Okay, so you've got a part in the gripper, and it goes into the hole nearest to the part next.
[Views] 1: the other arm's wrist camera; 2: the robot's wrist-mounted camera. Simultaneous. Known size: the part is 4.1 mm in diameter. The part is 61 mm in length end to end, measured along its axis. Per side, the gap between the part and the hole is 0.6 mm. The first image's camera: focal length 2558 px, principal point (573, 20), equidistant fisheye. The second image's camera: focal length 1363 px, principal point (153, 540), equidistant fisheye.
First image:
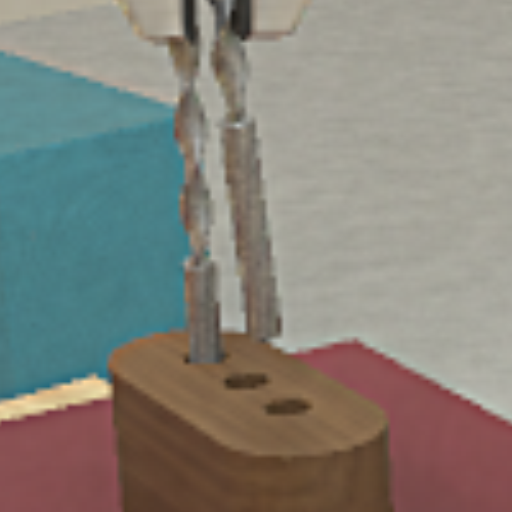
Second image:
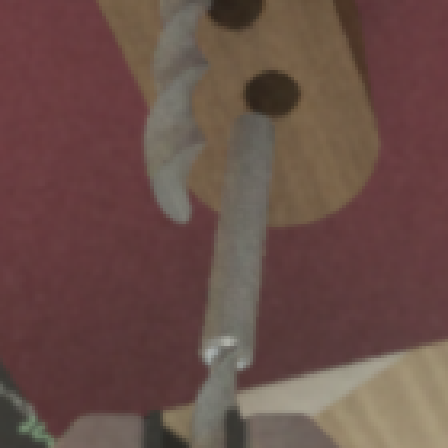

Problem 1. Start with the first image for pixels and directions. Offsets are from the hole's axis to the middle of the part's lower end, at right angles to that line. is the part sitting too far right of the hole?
no
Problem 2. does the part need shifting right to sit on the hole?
yes
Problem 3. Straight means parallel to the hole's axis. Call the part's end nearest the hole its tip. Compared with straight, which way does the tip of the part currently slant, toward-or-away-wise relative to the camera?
Away from the camera
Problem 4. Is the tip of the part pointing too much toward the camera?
No
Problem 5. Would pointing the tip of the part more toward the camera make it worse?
No
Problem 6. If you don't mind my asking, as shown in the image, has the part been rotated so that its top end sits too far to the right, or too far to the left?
Its top end sits 4° too far to the left.
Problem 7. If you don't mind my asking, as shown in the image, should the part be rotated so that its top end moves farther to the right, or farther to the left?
Its top end should move 4° farther to the right.
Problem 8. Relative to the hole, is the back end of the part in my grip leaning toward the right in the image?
No
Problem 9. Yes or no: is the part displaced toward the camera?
No
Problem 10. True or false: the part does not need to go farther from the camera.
True
